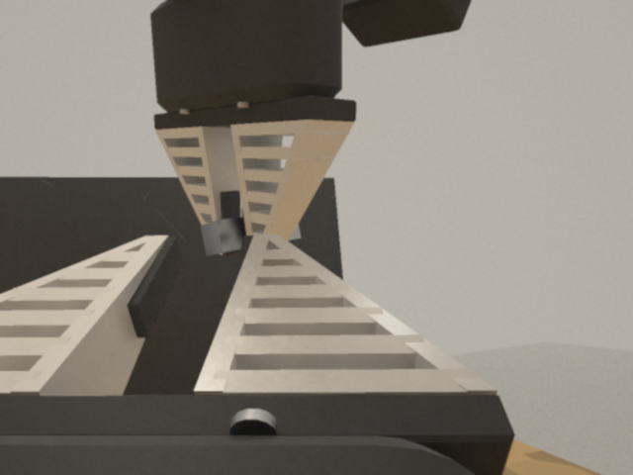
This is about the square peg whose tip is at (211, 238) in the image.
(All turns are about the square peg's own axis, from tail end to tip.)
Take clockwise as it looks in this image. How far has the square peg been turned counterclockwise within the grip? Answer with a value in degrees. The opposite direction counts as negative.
+17
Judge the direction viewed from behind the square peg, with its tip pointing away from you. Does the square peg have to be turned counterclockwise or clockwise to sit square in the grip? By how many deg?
17° counterclockwise
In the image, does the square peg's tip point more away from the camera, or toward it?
toward
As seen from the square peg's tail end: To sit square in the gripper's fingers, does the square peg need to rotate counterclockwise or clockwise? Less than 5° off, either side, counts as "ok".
counterclockwise
